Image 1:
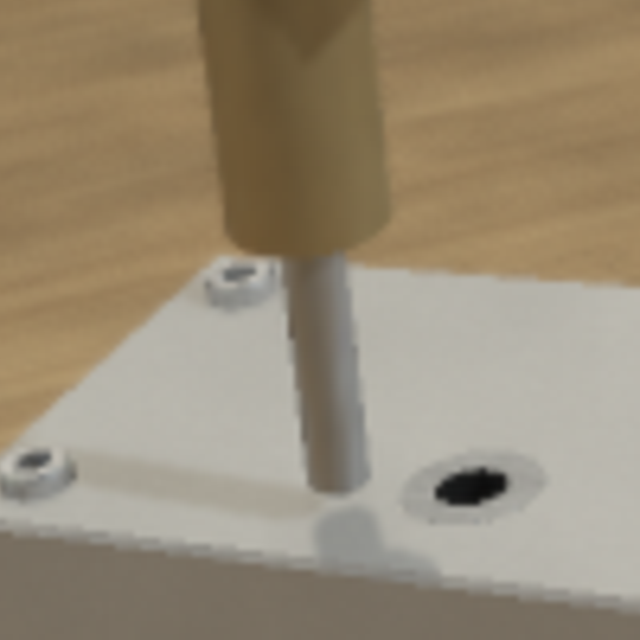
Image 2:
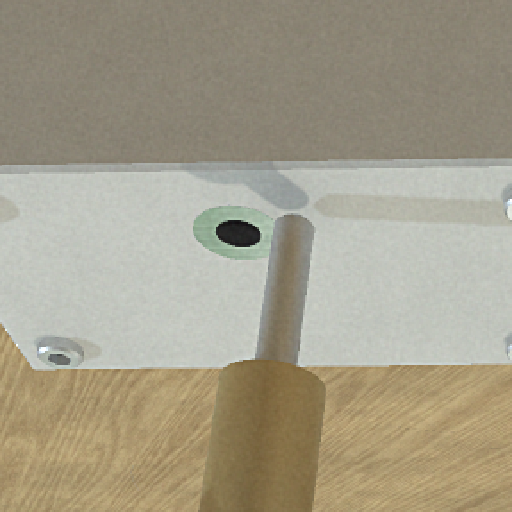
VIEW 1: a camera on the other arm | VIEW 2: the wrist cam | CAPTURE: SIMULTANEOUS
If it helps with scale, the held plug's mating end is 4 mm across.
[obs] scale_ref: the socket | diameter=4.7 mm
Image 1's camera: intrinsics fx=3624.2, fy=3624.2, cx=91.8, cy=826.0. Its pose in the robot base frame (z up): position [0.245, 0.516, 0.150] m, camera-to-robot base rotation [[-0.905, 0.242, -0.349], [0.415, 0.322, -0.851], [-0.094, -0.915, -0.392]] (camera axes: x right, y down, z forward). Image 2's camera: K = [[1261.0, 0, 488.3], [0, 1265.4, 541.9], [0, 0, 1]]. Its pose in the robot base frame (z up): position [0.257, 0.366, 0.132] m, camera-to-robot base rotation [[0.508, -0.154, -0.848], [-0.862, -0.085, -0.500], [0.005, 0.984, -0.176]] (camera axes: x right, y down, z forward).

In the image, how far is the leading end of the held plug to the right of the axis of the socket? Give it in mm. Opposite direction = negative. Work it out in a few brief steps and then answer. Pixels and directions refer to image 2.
Tip at (295,221), socket at (238,233)
Gap along the axis ≈ 2.0 mm
Pushed straight in, it lands at (296,205)
Its miss has a component of 55.3 px to the right
Scale that way ≈ 10.1 px/mm
Offset = 55.3 / 10.1 = 5.5 mm
Answer: +5.5
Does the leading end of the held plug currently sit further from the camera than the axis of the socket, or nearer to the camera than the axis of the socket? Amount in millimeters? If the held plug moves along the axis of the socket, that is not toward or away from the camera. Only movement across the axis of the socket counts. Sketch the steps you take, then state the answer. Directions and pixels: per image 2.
Image 2: tip at (295,221), socket at (238,233)
Image 1: tip at (339,485), socket at (472,487)
Let g be the gap along the axis, d the offset away from image 2's camera, and s the offset to the right in image 2
s ≈ 5.5 mm
In image 2 it looks -1.8 mm out along the axis: 0.82 g + 0.57 d - 0.01 s = -1.8
In image 1 it looks -8.1 mm across the axis (right is positive): 0.71 d - 0.71 s = -8.1
Solving: g = 2.0 mm, d = -5.9 mm
Answer: Nearer, 5.9 mm
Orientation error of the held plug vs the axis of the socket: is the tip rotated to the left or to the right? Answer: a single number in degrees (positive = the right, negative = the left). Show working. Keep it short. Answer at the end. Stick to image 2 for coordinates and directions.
Tip at (295,221)
20 mm back along its center line: (270,404)
If it were straight, that would be at (282,402)
The difference has a component of 12.2 px to the left
At about 10.93 px/mm, that's 12.2 / 10.93 = 1.1 mm
Its rear end leans asin(1.1 / 20) = 3° that way, so its tip points to the right
Answer: +3
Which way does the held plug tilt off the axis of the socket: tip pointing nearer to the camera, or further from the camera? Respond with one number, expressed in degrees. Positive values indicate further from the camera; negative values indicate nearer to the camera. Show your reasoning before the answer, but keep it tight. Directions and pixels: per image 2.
If it were straight, the held plug would be seen about 54° from end-on
It's seen about 56° from end-on
Its rear end leans 56 - 54 = 2° further from the camera, so its tip points nearer to the camera
Answer: -2
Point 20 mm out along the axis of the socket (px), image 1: (422,195)
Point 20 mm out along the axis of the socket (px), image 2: (223,406)
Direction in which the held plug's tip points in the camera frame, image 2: [0.06, -0.94, 0.35]
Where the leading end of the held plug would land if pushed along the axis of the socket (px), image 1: (345,513)
